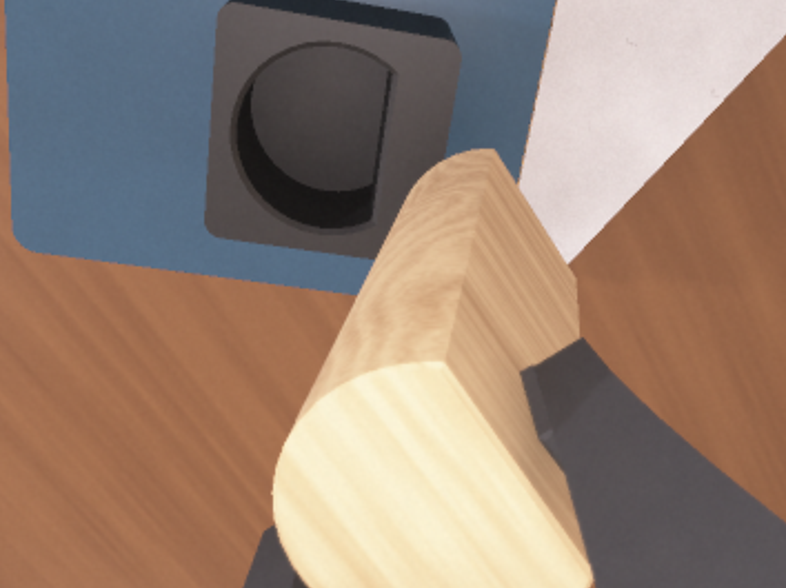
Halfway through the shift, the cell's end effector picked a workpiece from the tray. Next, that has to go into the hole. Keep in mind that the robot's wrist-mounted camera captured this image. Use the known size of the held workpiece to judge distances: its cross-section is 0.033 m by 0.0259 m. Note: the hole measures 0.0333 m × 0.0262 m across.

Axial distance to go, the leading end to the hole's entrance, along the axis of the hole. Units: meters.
Can't tell exactly when looking along the axis: about 0.004 to 0.024 m. A side view would settle it.
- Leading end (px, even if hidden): (490, 241)

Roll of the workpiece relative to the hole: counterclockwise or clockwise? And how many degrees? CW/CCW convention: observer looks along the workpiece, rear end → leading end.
43° counterclockwise

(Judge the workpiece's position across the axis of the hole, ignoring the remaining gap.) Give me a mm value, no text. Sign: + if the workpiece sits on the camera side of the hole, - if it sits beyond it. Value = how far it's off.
-16

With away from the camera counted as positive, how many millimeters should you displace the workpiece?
-16 mm
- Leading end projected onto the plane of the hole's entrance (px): (482, 213)

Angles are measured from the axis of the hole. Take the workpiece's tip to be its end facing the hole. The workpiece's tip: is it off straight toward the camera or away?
Away, by 3°.

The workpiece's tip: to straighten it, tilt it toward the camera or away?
Toward, by 3°.
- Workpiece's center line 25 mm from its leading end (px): (481, 292)
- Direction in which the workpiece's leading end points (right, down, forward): [0.08, -0.43, 0.90]
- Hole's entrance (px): (329, 142)
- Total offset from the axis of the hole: 0.031 m
